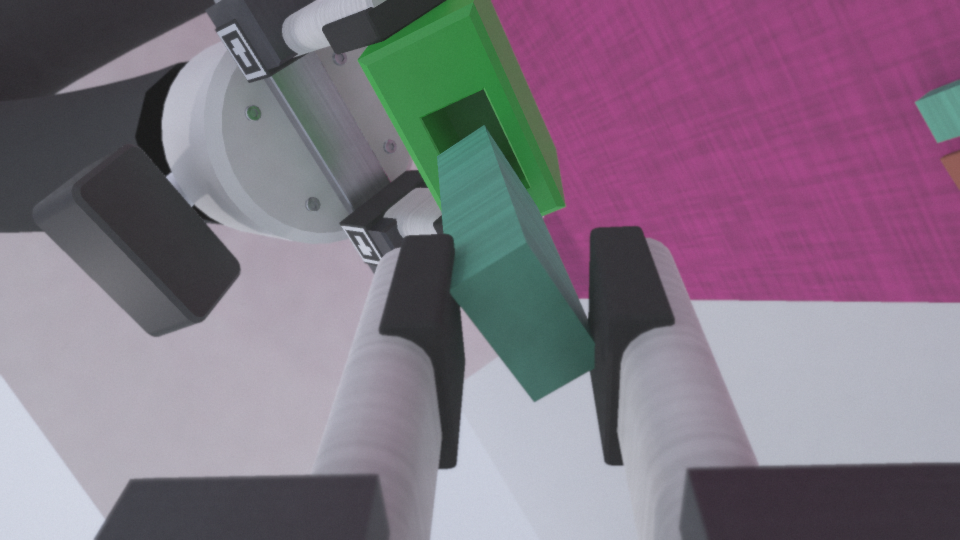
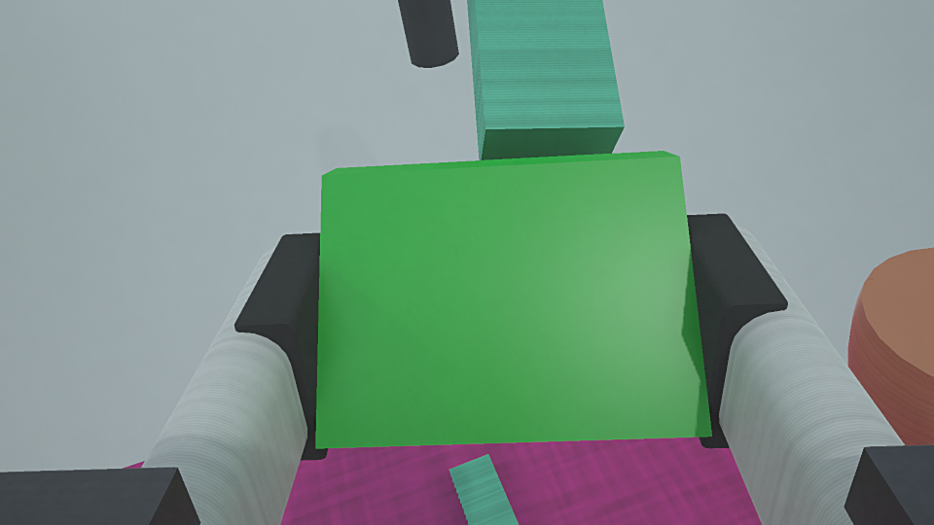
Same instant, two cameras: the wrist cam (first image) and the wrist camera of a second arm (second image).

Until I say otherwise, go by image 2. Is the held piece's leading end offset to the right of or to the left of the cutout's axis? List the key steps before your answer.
Leading end at (549, 148), cutout at (524, 188)
Gap along the axis ≈ 7.0 mm
Pushed straight in, it lands at (551, 188)
Its miss has a component of 27.4 px right
Scale that way ≈ 6.25 px/mm
Offset = 27.4 / 6.25 = 4.4 mm
Answer: right
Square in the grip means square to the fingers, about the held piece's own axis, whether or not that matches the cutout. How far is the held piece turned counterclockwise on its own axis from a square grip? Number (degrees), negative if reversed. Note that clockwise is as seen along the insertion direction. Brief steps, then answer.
Across its leading end, its midline runs from (482, 150) to (614, 147)
Square in the fingers, that would run from (488, 166) to (614, 129)
So it's rolled about 29° counterclockwise
Answer: 29
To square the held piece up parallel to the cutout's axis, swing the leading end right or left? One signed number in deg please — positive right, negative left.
-3
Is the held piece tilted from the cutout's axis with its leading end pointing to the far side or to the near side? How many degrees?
8 deg to the near side
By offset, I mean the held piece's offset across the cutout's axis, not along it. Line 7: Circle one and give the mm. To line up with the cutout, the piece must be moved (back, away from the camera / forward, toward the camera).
Forward, toward the camera, 1.2 mm
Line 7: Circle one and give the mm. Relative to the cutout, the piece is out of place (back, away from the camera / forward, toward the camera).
Back, away from the camera, 1.2 mm
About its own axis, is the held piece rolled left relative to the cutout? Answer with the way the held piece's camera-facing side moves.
no
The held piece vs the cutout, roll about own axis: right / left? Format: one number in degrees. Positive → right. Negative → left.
7
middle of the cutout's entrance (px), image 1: (477, 154)
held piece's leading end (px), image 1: (488, 182)
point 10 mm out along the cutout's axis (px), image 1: (475, 171)
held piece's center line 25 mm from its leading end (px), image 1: (500, 224)
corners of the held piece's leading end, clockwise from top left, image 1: (436, 156), (484, 125), (537, 206), (492, 235)
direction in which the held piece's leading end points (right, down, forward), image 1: [-0.08, -0.43, 0.90]
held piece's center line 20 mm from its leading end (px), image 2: (537, 50)
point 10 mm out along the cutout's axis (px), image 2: (521, 130)
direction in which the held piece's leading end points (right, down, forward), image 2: [0.06, 0.92, -0.38]
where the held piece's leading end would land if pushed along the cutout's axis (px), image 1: (489, 169)
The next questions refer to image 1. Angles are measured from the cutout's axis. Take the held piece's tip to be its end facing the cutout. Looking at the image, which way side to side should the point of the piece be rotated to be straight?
Right
